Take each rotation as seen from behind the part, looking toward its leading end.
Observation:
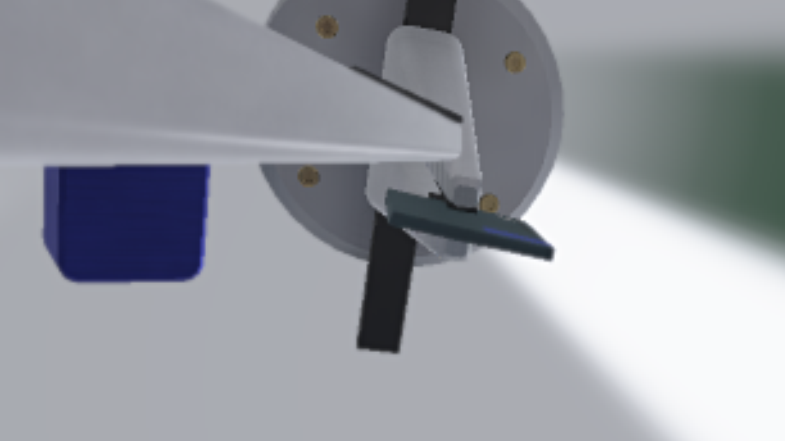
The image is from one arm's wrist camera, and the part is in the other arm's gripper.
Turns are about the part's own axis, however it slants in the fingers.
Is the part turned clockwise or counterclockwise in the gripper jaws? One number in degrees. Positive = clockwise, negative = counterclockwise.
-4

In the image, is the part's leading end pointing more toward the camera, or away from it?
Toward
